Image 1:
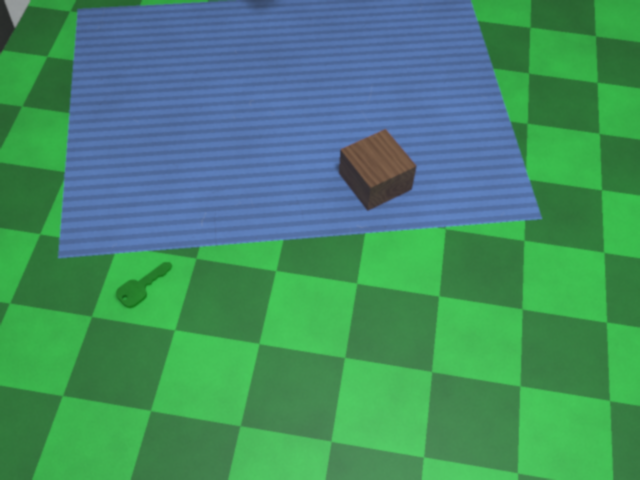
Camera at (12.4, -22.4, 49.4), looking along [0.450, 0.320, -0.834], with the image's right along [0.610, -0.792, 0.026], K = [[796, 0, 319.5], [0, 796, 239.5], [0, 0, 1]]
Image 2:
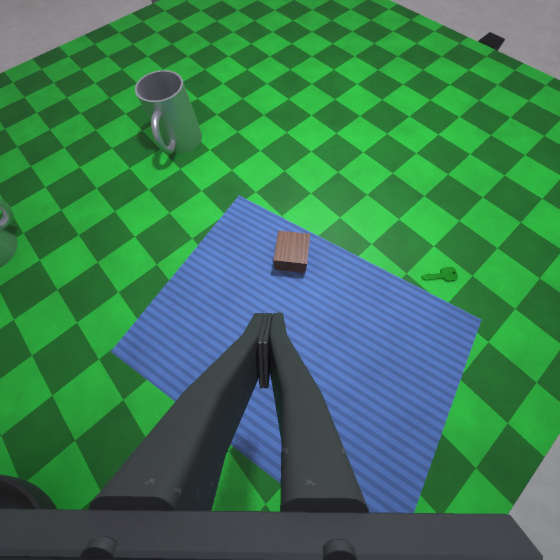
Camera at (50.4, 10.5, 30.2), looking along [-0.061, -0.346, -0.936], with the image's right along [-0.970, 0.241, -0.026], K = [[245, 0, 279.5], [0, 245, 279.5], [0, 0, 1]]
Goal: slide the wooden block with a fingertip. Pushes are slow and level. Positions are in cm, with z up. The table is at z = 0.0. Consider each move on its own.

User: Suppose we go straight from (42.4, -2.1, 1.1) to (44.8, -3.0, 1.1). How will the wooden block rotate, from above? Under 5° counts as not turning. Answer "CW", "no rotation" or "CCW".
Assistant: no rotation

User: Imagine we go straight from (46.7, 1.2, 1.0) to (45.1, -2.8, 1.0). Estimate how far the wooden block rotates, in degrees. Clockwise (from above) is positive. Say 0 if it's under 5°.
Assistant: -27

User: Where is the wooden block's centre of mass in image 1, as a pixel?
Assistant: (376, 169)
